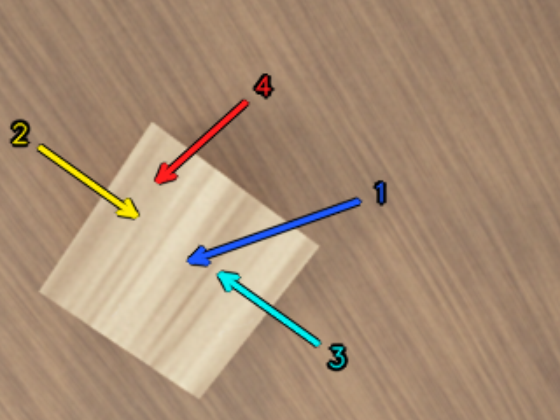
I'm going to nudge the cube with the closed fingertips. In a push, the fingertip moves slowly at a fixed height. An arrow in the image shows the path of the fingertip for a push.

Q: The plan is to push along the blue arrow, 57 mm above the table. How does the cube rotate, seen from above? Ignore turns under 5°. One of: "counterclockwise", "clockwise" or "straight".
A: clockwise
